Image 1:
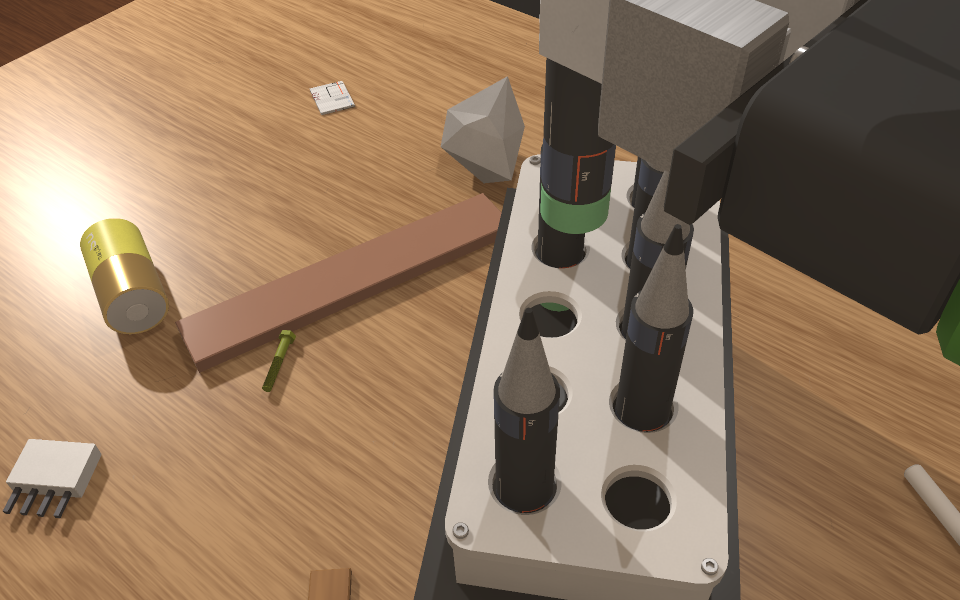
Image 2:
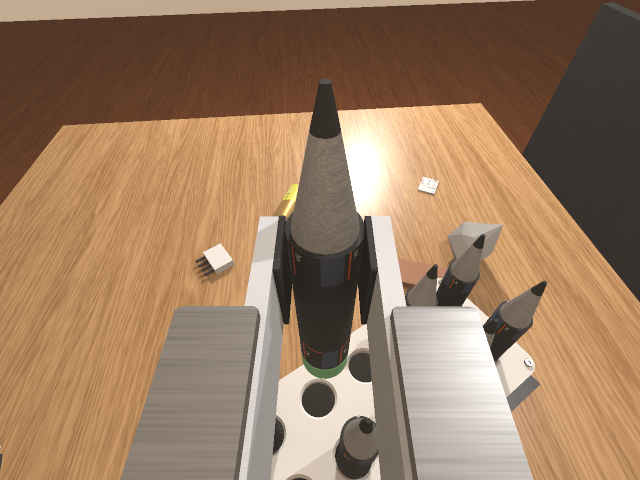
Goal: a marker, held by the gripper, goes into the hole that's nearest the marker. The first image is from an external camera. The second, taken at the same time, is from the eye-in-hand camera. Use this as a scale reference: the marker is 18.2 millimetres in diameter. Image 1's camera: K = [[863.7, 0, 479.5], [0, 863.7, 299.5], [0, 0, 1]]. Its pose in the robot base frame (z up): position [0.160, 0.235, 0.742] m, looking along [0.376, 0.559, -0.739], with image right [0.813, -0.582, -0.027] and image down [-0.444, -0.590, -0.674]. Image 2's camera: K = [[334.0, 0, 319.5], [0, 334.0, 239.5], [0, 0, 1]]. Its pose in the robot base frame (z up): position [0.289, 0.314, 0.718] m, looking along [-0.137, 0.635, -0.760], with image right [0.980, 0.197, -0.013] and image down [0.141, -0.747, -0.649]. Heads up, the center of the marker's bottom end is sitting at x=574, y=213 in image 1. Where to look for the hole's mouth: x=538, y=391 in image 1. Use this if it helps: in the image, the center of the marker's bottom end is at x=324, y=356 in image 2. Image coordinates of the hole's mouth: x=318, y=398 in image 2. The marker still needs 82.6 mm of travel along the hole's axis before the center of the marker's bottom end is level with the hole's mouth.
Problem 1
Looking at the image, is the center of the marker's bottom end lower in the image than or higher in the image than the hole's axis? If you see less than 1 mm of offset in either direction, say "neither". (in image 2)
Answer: Lower
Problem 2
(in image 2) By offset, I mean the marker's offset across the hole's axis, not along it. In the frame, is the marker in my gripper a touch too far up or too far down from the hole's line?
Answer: down
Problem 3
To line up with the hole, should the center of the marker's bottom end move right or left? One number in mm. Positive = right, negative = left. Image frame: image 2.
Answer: -4.0
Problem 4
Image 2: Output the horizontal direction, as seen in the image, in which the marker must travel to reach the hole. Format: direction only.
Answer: left
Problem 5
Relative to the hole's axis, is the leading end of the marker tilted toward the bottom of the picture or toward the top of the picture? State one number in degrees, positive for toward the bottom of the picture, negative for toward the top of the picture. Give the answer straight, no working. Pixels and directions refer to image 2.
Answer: 0
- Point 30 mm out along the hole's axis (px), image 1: x=540, y=334
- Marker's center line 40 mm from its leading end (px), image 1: x=583, y=86
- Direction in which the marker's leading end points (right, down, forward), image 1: [0.02, 0.67, 0.74]
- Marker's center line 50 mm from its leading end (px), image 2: x=324, y=290
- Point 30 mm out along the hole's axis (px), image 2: x=317, y=382
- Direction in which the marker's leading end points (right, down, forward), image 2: [0.01, 0.65, 0.76]
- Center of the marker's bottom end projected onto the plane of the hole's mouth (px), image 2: x=325, y=410
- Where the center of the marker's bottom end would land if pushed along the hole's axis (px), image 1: x=561, y=394
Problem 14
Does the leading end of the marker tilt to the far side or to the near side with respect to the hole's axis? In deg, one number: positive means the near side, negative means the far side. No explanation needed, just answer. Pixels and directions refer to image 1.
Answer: 0
